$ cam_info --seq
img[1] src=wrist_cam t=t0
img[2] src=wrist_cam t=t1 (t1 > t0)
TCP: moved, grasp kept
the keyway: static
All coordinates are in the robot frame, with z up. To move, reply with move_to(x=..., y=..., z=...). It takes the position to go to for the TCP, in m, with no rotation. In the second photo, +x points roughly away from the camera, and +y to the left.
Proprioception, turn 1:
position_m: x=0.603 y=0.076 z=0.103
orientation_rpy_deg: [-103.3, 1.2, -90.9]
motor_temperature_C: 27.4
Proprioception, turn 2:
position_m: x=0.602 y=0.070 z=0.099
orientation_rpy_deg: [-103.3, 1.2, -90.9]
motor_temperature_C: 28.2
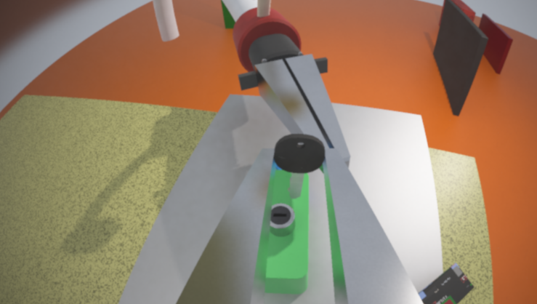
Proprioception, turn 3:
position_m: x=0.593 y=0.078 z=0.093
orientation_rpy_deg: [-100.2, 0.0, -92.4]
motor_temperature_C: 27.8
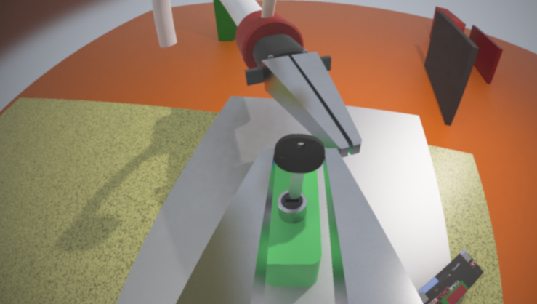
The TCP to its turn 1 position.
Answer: move_to(x=0.603, y=0.076, z=0.103)
